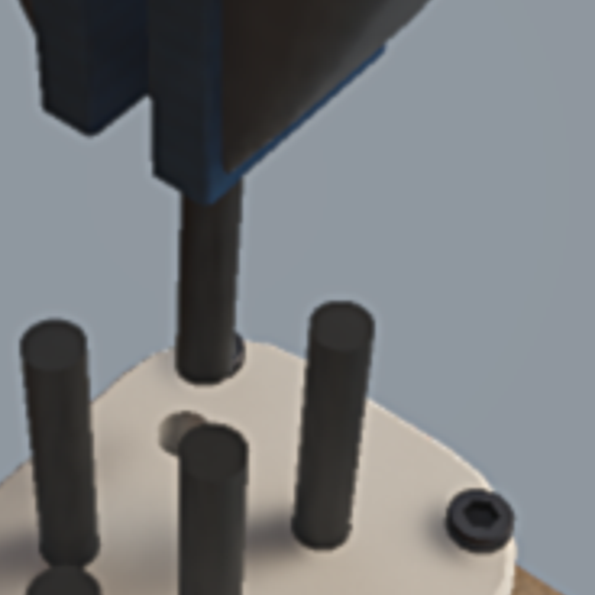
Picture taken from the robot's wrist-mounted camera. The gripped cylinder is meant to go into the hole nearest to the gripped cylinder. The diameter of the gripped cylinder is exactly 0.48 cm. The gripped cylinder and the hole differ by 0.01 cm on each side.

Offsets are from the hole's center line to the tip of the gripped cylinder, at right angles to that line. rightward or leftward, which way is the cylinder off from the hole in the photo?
rightward
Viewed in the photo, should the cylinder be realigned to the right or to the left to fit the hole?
Left
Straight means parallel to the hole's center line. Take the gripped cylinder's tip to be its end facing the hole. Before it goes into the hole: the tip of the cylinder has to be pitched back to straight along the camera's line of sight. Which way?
Away from the lens
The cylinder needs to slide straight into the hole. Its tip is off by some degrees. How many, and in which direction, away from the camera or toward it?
6 degrees, toward the camera.
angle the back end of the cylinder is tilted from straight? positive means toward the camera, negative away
-6°
